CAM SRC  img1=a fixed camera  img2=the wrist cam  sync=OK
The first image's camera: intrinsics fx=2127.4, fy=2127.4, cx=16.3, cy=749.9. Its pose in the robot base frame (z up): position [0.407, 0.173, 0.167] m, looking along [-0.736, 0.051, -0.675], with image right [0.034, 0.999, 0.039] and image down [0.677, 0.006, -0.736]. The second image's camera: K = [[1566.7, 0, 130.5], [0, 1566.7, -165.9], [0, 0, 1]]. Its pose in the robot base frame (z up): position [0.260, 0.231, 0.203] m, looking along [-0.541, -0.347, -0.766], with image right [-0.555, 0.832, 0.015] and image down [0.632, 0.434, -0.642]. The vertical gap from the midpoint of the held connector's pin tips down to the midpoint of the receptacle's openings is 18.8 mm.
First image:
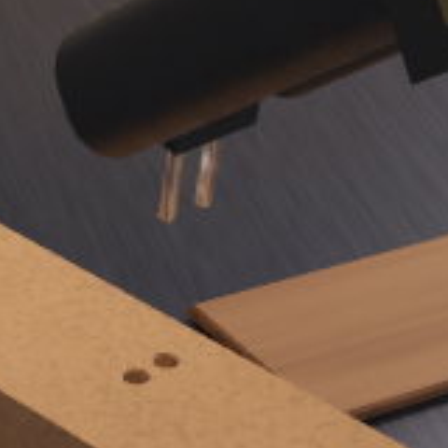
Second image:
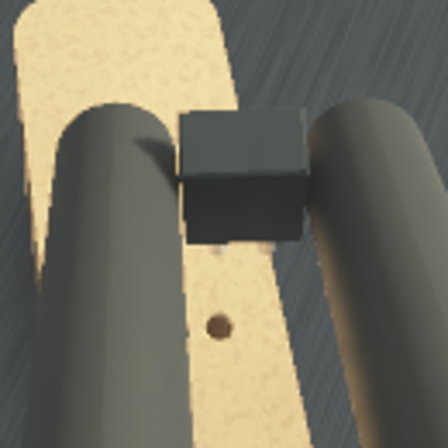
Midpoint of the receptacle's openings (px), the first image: (150, 368)
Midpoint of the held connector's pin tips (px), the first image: (185, 208)
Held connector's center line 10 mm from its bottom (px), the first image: (197, 133)
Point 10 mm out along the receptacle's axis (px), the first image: (157, 292)
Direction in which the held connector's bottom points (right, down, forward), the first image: [-0.07, 0.62, 0.78]
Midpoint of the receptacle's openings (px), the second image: (195, 329)
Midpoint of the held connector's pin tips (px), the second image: (241, 246)
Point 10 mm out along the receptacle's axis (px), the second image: (200, 292)
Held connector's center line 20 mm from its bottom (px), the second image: (242, 181)
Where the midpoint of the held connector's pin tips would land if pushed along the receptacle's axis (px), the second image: (230, 319)
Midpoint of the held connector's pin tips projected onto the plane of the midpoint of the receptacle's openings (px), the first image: (170, 354)
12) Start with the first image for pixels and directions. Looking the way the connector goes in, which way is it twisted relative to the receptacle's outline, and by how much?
Clockwise, 8°
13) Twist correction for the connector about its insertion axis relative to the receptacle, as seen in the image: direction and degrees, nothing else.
counterclockwise 8°
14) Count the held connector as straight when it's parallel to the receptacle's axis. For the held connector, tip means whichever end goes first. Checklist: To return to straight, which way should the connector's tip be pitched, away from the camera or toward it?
The tip should be pitched 9° toward the camera.
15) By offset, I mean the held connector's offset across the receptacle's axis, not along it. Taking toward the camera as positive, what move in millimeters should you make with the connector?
3.4 mm
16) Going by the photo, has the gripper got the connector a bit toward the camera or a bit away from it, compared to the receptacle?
A bit away from the camera, 3.4 mm.
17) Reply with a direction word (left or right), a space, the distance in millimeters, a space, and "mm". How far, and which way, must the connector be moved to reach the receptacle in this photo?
left 2.1 mm
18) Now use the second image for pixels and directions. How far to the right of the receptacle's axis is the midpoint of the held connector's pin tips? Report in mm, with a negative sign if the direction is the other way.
3.6
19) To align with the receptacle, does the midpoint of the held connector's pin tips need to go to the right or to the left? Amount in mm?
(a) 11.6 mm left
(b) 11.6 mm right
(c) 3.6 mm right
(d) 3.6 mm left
d
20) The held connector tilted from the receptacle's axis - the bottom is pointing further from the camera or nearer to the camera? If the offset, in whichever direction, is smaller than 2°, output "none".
Further
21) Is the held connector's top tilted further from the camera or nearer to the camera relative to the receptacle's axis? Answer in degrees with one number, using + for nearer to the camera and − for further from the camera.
9
